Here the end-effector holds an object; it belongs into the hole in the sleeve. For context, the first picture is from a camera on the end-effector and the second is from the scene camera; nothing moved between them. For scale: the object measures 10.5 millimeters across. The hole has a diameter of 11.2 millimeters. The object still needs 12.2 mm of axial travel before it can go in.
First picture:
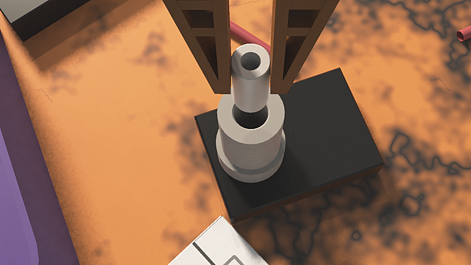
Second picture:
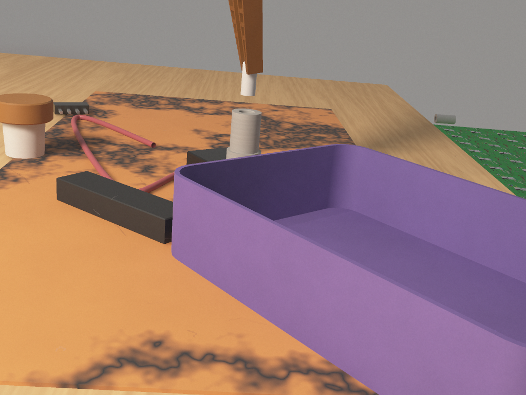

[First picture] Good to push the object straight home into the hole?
Yes. It's lined up and straight, so guide it straight in.
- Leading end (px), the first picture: [250, 96]
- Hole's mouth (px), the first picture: [250, 112]
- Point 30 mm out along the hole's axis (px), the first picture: [251, 70]
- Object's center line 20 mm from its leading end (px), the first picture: [250, 66]
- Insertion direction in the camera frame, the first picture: [0.02, 0.34, 0.94]
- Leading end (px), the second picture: [247, 94]
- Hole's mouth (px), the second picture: [246, 111]
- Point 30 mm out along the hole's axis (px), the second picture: [250, 69]
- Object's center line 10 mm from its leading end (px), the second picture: [248, 80]
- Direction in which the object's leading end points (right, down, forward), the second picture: [-0.09, 0.94, 0.32]
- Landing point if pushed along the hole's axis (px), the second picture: [246, 111]
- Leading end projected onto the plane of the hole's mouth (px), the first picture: [250, 111]
